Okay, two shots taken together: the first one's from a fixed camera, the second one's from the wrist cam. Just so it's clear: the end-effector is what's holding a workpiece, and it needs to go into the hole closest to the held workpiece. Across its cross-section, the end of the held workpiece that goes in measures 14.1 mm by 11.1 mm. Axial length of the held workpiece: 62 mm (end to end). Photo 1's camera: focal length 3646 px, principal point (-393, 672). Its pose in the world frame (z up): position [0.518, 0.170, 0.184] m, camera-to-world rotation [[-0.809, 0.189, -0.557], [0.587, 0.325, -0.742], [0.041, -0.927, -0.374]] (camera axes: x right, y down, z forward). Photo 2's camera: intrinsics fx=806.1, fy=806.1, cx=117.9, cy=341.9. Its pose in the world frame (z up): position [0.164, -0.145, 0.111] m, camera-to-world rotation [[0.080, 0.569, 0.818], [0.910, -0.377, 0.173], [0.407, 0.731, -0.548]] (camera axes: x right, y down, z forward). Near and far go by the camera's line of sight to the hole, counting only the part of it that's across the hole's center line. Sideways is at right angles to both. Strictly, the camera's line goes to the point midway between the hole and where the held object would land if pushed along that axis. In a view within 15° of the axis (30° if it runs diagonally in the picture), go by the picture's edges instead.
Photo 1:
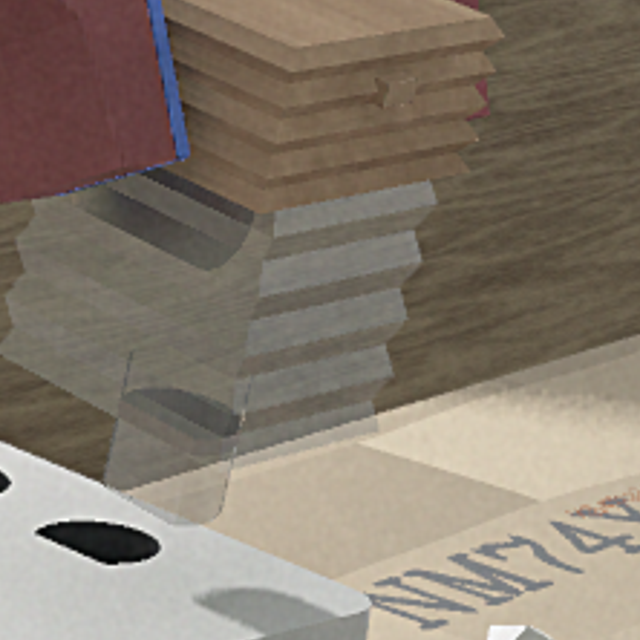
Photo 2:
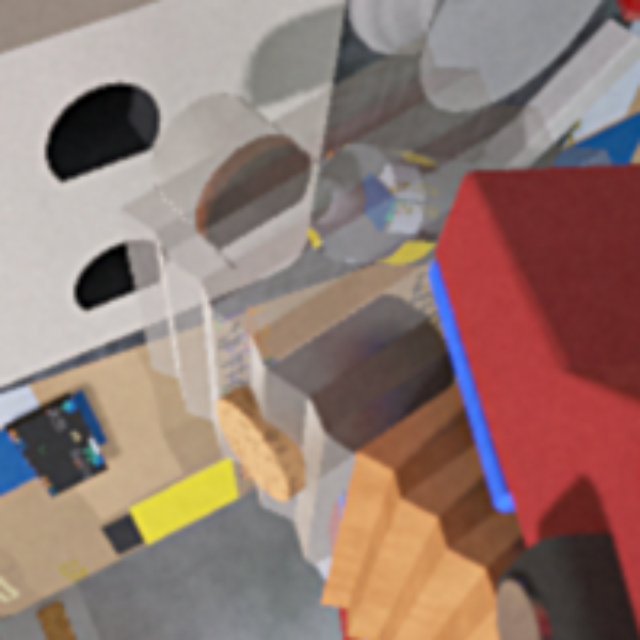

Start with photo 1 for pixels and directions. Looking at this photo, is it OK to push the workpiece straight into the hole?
No. Tilt the workpiece's tail end 6.0° left and 5.0° to the far side, pivoting on its leading end. Roll it 3.9° clockwise, as seen from its tail end. Move the workpiece 7 mm left and 6 mm to the far side. Then slide it straight in.
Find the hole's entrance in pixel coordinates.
(96, 542)
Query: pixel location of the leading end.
(161, 500)
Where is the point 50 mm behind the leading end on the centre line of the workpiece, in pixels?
(252, 89)
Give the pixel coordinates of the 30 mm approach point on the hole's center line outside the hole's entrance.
(120, 296)
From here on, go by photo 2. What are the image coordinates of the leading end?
(199, 146)
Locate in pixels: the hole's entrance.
(104, 138)
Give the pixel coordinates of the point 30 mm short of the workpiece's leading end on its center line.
(381, 315)
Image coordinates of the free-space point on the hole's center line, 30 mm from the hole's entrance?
(224, 317)
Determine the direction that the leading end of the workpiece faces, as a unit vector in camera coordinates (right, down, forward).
[-0.53, -0.67, 0.53]
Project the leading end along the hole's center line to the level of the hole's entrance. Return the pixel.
(170, 108)
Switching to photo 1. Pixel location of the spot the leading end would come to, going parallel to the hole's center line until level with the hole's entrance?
(154, 563)
